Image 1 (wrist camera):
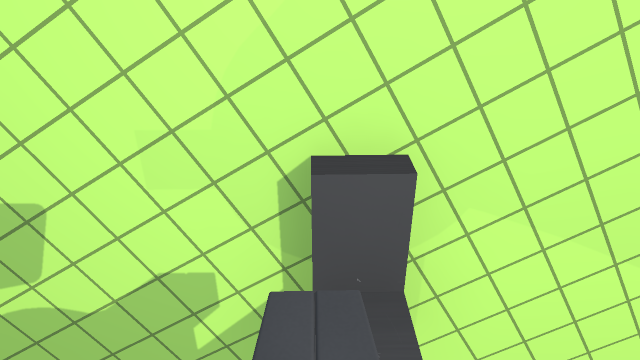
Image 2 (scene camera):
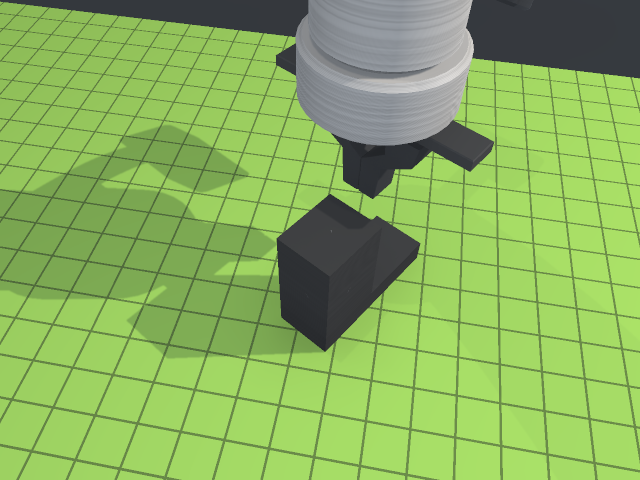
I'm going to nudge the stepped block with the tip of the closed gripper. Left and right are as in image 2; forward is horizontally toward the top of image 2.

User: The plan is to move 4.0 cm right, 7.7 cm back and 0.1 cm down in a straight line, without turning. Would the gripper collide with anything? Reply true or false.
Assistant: false
